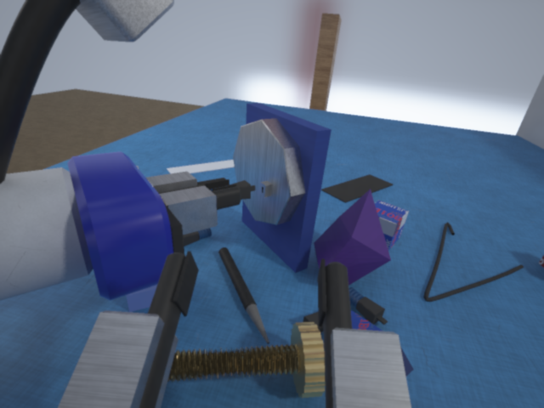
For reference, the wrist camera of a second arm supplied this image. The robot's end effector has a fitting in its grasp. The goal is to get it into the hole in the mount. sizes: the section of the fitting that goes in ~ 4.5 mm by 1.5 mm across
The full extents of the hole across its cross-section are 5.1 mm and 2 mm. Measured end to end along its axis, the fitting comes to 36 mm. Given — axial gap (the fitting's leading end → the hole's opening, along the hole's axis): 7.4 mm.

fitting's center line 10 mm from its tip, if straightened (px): (243, 190)
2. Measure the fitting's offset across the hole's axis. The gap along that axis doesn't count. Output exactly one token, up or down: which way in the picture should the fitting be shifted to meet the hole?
down
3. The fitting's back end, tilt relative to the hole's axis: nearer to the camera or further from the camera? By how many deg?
Can't tell exactly from this view: probably between 1 degree nearer and 31 degrees further. A closer look or another angle would help.
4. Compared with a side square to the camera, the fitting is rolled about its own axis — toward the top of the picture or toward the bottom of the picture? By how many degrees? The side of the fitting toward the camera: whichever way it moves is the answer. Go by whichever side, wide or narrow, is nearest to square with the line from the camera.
Hard to tell from this view: somewhere between 19 degrees up and 62 degrees down. A closer look or another angle would help.
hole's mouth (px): (262, 189)
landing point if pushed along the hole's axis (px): (262, 186)
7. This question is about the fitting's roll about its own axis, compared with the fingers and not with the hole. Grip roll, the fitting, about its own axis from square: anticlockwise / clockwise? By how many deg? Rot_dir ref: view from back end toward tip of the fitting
Unclear from this view: probably between 18 degrees clockwise and 63 degrees anticlockwise. A closer look or another angle would help.
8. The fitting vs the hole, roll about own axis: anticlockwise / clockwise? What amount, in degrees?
Hard to tell from this view: probably between 22 degrees clockwise and 59 degrees anticlockwise. A closer look or another angle would help.
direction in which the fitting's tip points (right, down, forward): [0.86, -0.20, 0.47]
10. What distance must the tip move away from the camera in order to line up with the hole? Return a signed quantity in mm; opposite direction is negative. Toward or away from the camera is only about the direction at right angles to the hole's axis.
2
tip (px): (254, 187)
